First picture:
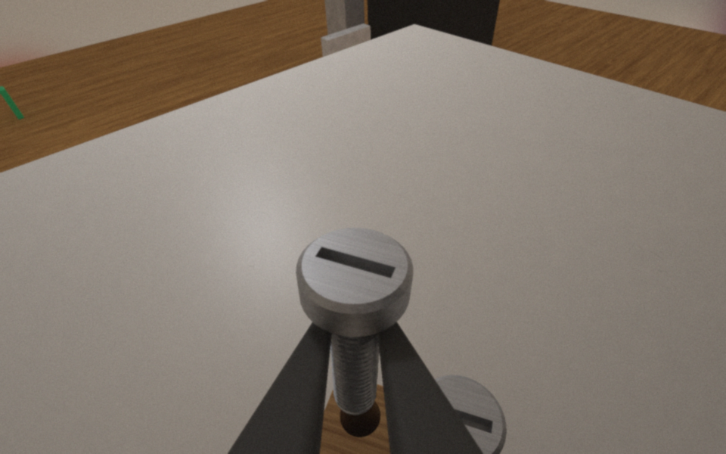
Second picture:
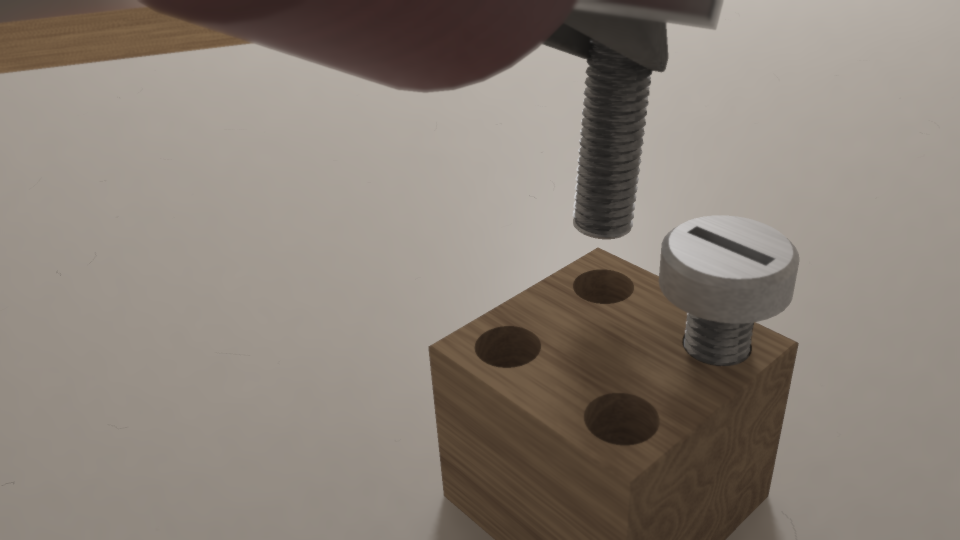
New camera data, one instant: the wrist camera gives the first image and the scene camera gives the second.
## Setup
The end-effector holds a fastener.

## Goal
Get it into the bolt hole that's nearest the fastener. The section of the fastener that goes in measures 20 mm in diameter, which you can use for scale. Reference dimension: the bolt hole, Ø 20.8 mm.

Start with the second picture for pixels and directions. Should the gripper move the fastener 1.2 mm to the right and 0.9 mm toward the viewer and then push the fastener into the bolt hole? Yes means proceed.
No. Tilt the fastener's back end 3.7 degrees to the left and 2.1 degrees toward the viewer, pivoting on its bottom. Then make that move, and slide it straight in.
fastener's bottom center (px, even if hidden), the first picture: (355, 394)
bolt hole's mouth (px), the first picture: (360, 415)
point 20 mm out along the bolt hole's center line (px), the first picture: (358, 398)
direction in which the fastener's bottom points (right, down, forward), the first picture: [-0.01, 0.76, 0.65]
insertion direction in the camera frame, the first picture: [0.04, 0.72, 0.69]
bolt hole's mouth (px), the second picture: (603, 286)
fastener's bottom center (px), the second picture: (602, 225)
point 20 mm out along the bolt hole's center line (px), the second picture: (605, 236)
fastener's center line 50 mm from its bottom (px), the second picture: (618, 78)
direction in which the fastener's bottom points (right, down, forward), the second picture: [-0.02, 0.86, 0.51]
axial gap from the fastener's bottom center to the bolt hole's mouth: 23.4 mm
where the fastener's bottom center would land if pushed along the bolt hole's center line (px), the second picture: (599, 284)
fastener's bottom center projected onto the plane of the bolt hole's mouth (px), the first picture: (357, 414)
